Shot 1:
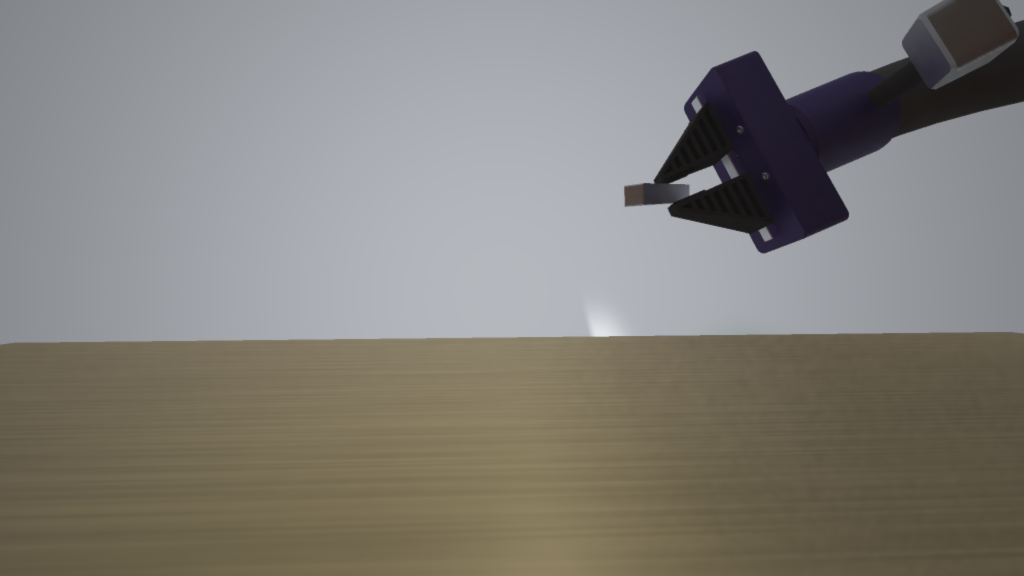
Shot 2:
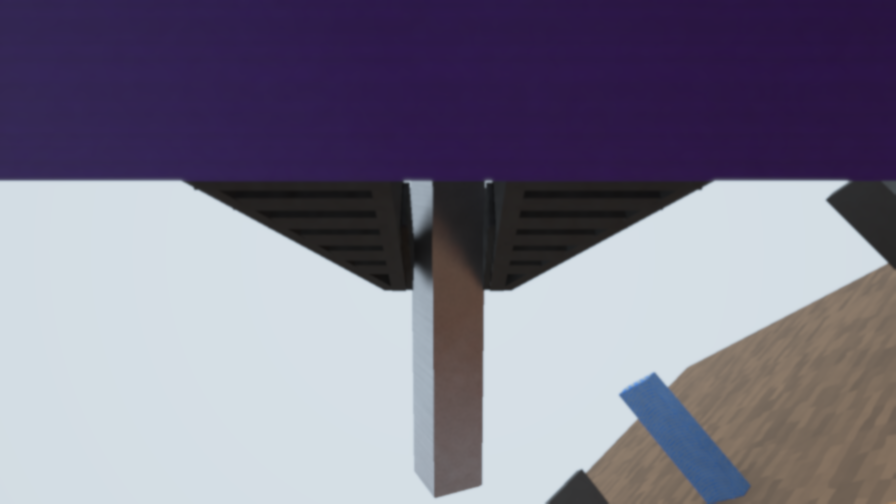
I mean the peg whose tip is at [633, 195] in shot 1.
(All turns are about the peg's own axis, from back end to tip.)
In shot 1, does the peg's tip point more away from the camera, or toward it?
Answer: toward

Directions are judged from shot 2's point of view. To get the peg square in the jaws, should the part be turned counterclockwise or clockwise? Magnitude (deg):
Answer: 25° clockwise
